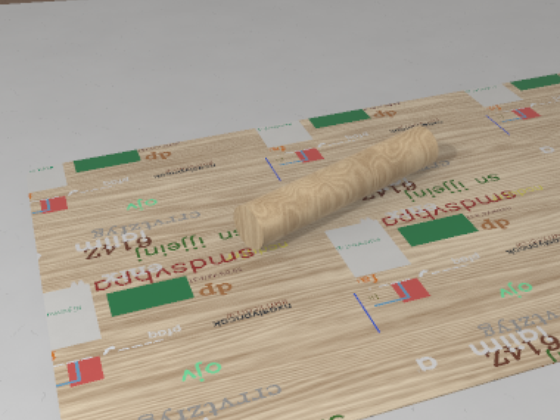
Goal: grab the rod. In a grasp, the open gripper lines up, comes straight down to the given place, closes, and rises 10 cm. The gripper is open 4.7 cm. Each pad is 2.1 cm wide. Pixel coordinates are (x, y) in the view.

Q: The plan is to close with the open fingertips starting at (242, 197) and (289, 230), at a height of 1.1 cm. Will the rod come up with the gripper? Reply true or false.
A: true
